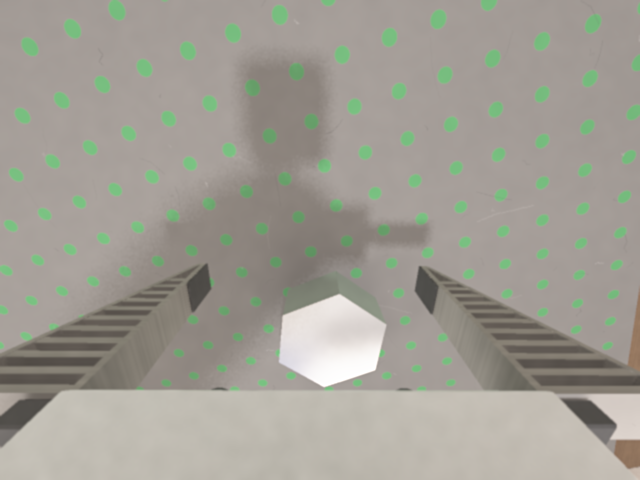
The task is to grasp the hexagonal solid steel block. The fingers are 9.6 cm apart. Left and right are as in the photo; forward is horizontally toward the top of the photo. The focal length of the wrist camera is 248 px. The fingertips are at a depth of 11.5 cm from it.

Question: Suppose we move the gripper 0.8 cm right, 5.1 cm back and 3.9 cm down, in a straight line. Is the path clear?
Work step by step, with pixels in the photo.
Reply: Path of the gripper's tip: (314, 277) to (326, 315)
Height above the table: 6.9 cm to 3.0 cm
Nothing is in the way.
Answer: Yes.

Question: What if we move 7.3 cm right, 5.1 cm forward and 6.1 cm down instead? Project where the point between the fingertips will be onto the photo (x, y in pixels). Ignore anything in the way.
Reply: (429, 158)

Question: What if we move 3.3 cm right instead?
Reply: (385, 277)

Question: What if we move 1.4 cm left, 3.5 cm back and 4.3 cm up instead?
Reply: (274, 426)

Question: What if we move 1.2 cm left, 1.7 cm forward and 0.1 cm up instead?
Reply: (286, 243)

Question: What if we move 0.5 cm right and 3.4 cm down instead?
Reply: (323, 250)

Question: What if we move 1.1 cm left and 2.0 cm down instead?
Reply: (294, 259)

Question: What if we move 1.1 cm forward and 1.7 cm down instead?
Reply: (314, 242)
